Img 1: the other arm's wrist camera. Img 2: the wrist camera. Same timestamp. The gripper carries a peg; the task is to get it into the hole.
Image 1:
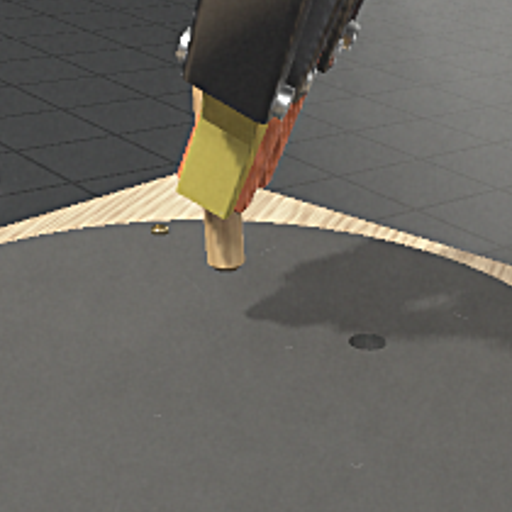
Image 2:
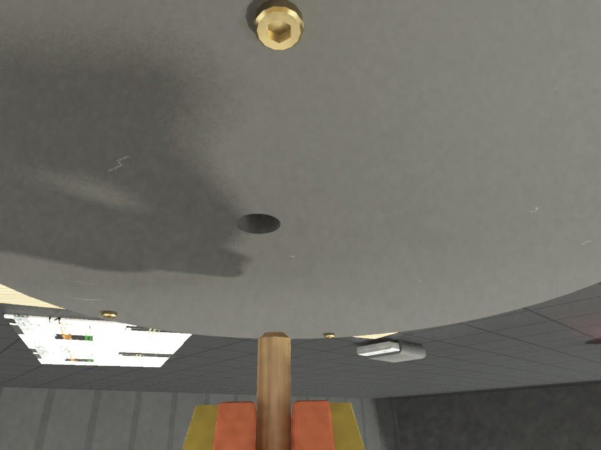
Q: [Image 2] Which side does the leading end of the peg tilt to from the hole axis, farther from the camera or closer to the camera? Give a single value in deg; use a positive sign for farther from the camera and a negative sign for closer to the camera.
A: -2
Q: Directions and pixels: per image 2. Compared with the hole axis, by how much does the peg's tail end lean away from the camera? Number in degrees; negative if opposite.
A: 2
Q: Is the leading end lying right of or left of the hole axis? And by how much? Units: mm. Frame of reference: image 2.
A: right, 3 mm
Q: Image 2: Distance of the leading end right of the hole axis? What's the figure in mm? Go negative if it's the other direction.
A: 3
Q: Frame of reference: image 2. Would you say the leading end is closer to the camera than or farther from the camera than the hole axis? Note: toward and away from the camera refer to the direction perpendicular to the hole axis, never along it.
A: farther
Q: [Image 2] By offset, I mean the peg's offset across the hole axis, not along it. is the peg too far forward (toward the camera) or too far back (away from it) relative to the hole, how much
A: too far back, 26 mm
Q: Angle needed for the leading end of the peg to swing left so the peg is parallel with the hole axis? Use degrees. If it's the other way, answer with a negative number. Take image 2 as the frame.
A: 0
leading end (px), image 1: [226, 267]
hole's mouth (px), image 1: [367, 341]
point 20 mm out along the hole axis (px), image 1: [373, 236]
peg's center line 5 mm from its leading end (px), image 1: [224, 240]
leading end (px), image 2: [274, 333]
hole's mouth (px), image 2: [258, 224]
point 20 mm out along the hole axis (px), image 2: [255, 350]
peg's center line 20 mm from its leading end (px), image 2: [273, 442]
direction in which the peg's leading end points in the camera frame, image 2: [-0.02, -0.91, 0.42]
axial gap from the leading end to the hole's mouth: 12 mm
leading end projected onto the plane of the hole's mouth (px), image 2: [274, 277]
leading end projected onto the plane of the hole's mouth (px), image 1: [229, 331]
